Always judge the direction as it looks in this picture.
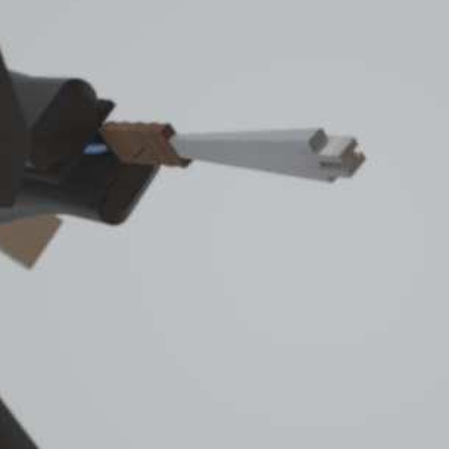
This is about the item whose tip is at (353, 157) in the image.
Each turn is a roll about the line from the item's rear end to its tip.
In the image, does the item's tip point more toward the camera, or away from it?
Toward

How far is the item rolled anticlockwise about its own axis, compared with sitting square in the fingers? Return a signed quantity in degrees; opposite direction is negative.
-13
